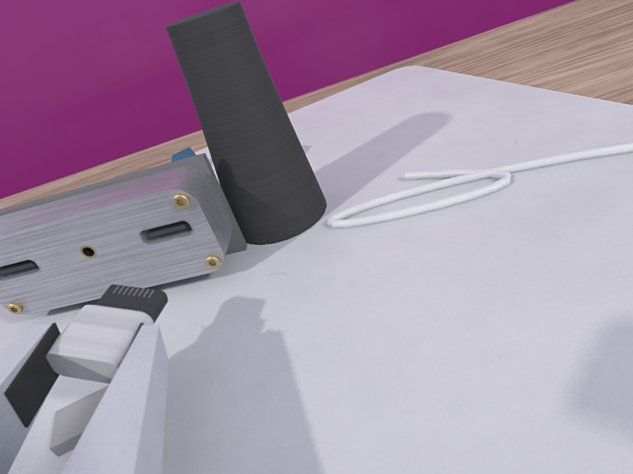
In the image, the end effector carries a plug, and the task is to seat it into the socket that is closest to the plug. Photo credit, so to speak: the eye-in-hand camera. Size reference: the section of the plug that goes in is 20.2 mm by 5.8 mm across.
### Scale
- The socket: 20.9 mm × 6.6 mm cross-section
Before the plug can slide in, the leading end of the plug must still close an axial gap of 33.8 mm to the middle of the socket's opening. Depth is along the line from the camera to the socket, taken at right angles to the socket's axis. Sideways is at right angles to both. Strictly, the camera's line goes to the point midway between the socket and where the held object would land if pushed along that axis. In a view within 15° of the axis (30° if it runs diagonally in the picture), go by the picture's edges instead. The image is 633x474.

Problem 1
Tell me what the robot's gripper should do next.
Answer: Tilt the plug's rear end 7° right and 8° toward the camera, pivoting on its leading end. Twist it 16° counterclockwise, as seen from its rear end. Shift the plug 1.4 mm left and 1.2 mm toward the camera. Then push it straight in.

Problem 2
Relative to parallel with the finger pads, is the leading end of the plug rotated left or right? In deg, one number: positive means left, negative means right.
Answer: -10
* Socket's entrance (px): [166, 232]
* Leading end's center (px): [139, 293]
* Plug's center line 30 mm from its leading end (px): [85, 368]
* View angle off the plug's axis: 54°
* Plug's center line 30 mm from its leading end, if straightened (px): [102, 366]
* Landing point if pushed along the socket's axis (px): [168, 236]
